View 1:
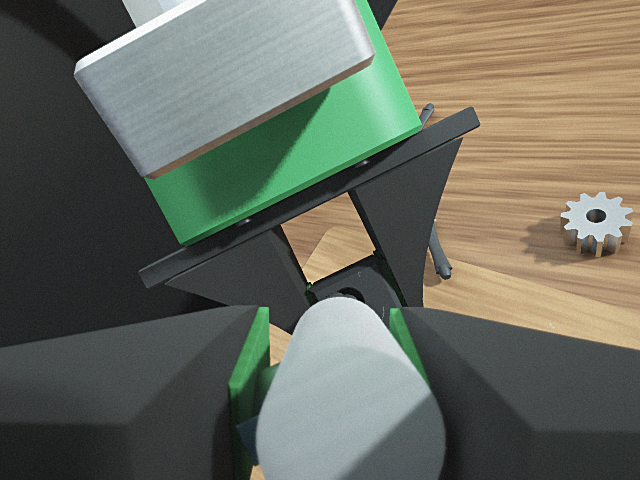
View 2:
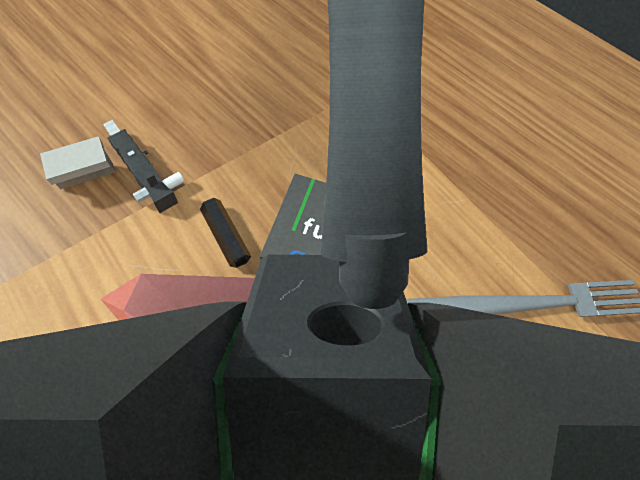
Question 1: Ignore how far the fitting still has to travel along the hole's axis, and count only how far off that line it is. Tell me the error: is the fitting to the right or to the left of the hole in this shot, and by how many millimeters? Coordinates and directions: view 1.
To the left, 3.4 millimeters
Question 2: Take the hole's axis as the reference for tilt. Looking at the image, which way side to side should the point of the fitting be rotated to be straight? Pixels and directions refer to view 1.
Right
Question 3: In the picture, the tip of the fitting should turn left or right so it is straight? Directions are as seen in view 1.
right
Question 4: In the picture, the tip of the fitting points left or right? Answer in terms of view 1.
left
